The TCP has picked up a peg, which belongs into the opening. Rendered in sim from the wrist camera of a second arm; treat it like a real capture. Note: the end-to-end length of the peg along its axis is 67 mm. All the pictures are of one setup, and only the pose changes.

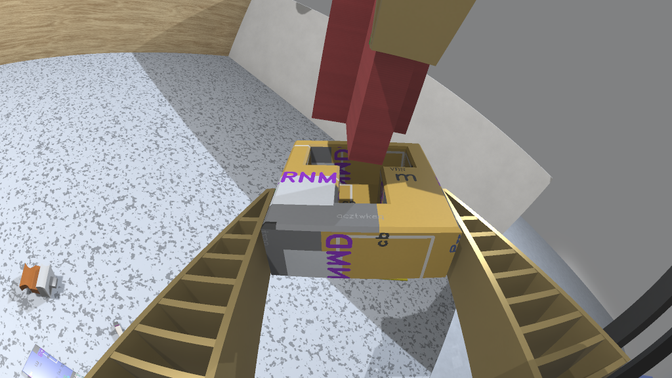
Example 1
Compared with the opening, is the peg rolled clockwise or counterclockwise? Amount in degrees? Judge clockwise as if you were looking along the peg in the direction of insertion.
3 degrees counterclockwise
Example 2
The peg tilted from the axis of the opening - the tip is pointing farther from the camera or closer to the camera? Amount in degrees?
7 degrees farther
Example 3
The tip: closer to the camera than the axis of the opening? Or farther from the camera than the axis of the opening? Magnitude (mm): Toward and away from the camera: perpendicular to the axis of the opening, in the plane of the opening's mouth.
5 mm farther
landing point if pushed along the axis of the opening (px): [359, 162]

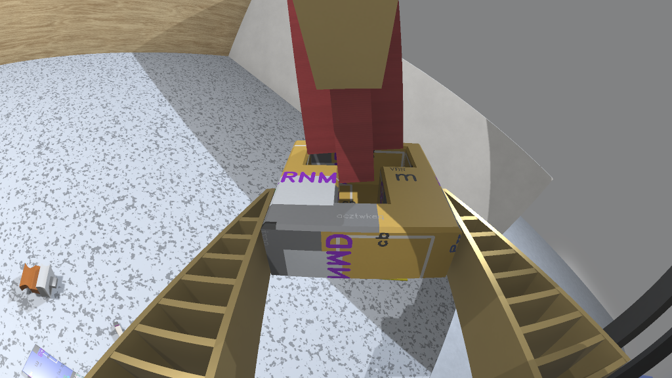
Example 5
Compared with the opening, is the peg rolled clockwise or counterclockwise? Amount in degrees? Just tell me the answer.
0 degrees
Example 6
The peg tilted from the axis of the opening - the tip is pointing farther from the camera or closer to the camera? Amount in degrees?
2 degrees closer
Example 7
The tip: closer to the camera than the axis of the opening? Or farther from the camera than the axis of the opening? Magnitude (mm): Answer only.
2 mm farther
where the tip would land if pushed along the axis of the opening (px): [355, 166]

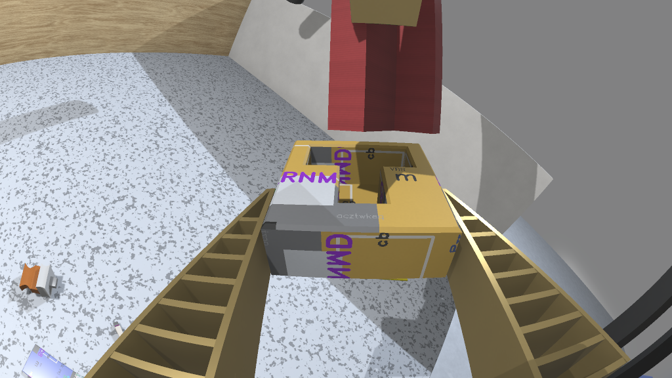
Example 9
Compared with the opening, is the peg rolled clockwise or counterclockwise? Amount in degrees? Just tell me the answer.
29 degrees clockwise
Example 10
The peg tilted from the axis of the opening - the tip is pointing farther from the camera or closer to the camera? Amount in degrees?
19 degrees closer
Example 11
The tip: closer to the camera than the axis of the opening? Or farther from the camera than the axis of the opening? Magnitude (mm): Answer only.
6 mm closer
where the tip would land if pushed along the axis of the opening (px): [369, 176]
